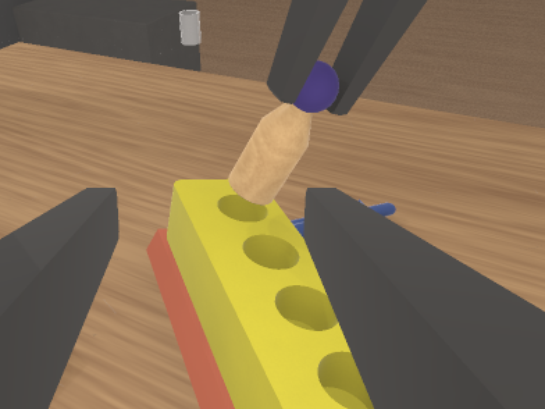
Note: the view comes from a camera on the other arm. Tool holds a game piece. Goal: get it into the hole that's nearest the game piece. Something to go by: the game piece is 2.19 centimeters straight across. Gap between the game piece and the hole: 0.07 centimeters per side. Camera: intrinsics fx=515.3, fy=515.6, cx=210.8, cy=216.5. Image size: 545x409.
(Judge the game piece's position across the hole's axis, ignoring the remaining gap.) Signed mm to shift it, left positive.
1.4 mm

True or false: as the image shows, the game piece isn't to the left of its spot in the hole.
True

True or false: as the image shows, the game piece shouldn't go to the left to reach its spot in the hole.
False

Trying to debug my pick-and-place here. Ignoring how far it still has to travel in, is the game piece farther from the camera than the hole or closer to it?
Closer

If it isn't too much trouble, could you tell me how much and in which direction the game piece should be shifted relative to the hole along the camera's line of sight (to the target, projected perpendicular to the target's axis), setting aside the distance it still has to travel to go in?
2.7 mm away from the camera

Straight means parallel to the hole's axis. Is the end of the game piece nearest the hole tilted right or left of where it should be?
left

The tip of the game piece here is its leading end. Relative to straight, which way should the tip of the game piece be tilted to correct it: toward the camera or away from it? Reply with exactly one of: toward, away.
toward
